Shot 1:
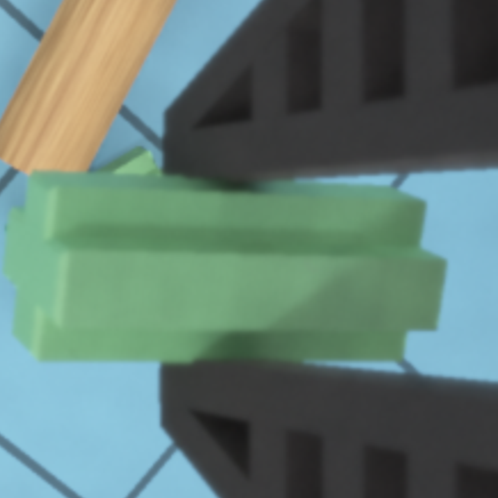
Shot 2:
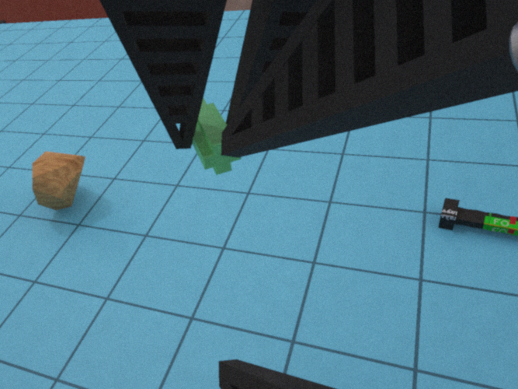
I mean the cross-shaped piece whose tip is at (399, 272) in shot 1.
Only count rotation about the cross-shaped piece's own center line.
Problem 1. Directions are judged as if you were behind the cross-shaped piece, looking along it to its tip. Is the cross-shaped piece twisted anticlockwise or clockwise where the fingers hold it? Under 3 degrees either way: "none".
clockwise
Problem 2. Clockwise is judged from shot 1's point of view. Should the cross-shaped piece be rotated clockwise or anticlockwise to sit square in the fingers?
anticlockwise
